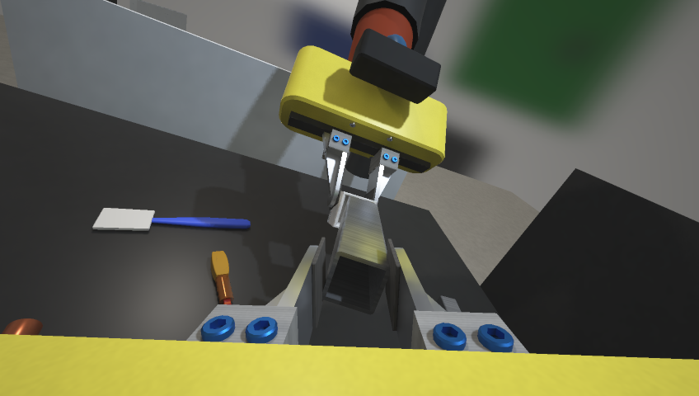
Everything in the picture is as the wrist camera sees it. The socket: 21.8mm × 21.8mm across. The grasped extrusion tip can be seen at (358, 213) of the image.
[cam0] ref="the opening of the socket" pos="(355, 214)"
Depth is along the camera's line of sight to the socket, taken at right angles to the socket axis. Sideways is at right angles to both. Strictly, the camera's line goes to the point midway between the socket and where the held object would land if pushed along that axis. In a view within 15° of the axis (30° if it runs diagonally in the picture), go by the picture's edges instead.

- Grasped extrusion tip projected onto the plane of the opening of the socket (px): (351, 210)
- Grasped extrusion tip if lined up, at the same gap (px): (362, 217)
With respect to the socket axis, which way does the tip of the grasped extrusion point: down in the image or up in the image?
Up
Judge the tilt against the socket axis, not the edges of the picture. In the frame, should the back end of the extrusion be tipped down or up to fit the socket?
up
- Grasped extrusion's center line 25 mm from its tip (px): (358, 226)
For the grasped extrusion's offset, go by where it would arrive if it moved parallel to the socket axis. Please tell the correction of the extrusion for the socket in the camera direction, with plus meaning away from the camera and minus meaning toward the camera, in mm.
+3.6 mm
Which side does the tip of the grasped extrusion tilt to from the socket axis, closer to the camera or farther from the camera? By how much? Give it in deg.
11.2° farther
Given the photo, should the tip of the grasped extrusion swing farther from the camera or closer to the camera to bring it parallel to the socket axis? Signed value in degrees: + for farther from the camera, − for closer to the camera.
-11.2
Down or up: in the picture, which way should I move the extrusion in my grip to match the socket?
down
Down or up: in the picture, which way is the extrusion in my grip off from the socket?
up
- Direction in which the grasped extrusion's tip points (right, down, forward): [0.05, -0.24, 0.97]
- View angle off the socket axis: 17.1°
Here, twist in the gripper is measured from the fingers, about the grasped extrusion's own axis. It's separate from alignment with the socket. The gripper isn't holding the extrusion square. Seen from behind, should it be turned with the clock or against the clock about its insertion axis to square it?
It should be turned against the clock.
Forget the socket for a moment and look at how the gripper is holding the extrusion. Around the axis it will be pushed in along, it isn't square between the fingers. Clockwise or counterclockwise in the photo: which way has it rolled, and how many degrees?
clockwise, 17.6 degrees
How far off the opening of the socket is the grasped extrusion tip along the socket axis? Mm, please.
Hard to tell from this far: roughly 1 to 21 mm. A closer look would settle it.
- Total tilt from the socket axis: 19.6°
